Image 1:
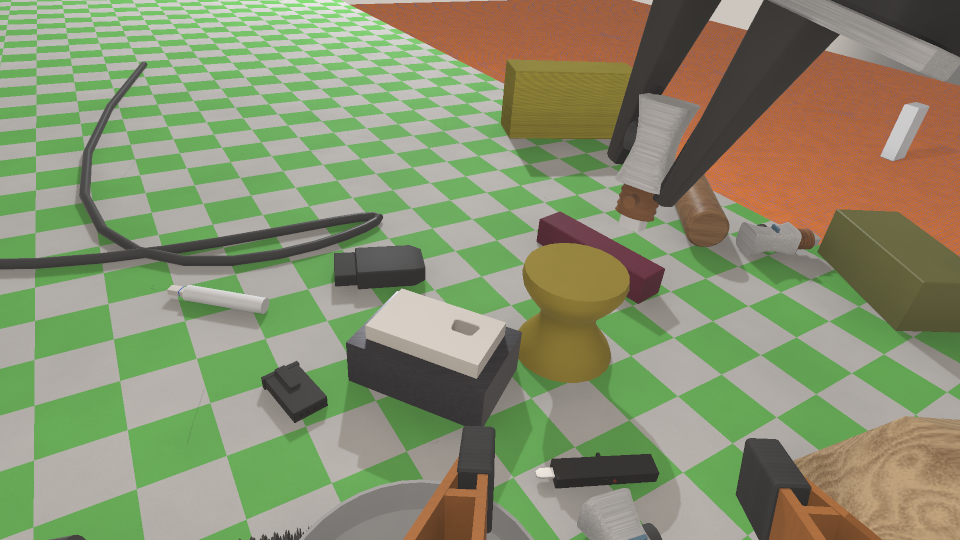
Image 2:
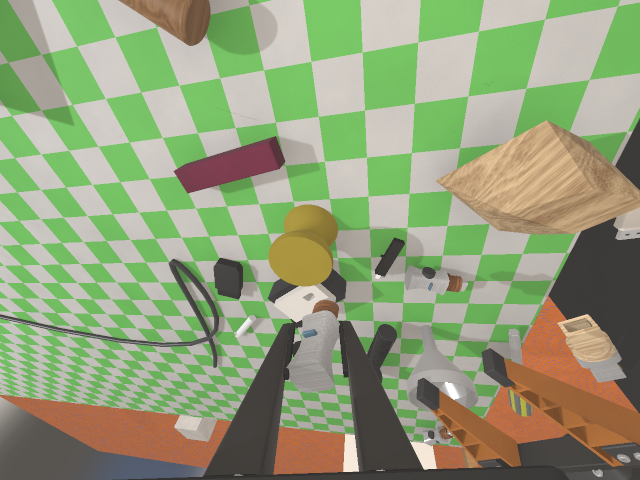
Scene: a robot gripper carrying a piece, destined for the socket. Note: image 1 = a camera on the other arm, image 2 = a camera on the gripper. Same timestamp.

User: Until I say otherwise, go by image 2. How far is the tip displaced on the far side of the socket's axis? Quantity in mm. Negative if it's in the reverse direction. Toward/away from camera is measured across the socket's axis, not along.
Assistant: -59.1
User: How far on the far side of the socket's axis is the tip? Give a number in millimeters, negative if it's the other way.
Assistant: -59.1
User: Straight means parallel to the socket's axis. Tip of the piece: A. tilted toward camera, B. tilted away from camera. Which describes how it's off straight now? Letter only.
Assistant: B
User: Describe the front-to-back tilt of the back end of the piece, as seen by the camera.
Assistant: Leaning toward the camera
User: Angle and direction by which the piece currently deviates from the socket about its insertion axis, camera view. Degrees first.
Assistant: 13° clockwise
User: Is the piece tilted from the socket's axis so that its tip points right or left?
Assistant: Right
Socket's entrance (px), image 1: [464, 327]
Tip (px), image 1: [630, 226]
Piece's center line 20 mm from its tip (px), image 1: [645, 177]
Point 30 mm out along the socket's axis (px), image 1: [468, 268]
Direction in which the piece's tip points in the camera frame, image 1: [-0.17, 0.88, 0.45]
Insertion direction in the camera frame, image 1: [-0.07, 0.84, 0.54]
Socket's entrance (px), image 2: [309, 297]
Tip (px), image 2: [327, 302]
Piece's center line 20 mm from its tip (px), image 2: [321, 328]
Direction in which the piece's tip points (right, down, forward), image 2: [0.19, -0.46, 0.87]
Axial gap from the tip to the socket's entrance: 51.5 mm
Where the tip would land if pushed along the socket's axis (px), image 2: [335, 249]
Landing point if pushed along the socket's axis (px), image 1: [605, 331]
